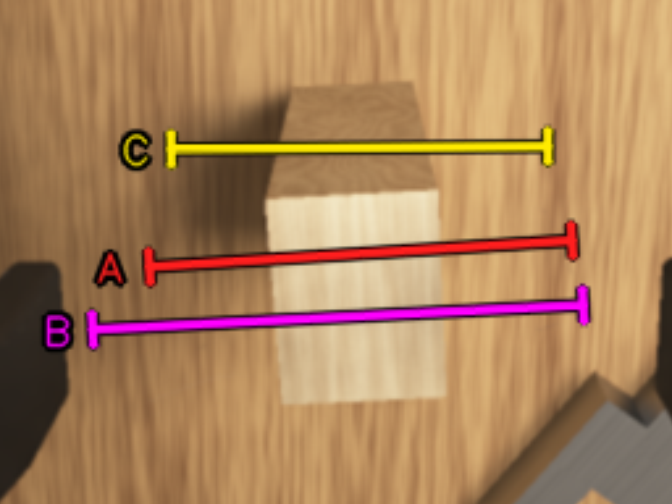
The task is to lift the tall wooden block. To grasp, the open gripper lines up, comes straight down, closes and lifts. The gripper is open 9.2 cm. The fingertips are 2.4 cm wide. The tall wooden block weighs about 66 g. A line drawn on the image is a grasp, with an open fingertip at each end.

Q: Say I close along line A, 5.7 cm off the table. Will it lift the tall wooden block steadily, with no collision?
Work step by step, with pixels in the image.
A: Open fingertips: (149, 266) and (572, 240)
Way in: clear.
The fingers overlap it by 2.0 cm from their tips.
Width at the pads: 3.2 cm
Once gripped, the pads press on it head-on.
Weight: about 66 g
Center of mass: (357, 217), 0.0 cm horizontally from the middle of where it's gripped
The pads can hold that.
Answer: Yes.
